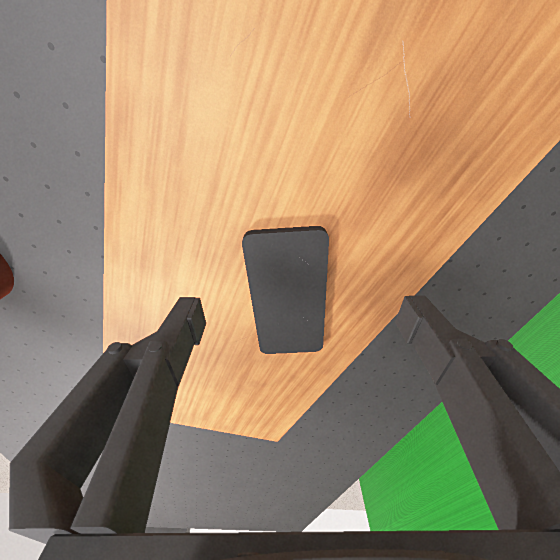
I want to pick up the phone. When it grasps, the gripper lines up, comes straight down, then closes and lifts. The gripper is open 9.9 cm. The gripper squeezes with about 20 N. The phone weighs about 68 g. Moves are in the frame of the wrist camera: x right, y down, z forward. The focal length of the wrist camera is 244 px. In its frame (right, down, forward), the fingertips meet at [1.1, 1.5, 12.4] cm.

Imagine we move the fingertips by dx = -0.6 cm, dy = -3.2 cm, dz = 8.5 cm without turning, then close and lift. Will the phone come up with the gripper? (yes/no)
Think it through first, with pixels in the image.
Open fingertips: [228, 260] and [344, 259]
Their height above the table: 0.3 cm
Way in: clear.
The fingers overlap it by 0.6 cm from their tips.
Width at the pads: 6.9 cm
Once gripped, the pads press on it head-on.
Weight: about 68 g
Center of mass: [288, 300], 4.4 cm horizontally from the middle of where it's gripped
The pads can hold that.
Answer: yes

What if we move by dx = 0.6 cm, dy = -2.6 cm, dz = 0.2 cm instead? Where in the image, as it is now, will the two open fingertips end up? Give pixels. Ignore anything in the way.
[215, 258] and [408, 257]

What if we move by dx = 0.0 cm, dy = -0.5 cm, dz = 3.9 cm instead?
[221, 295] and [370, 294]

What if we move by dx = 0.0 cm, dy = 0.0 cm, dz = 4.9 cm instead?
[225, 301] and [365, 300]
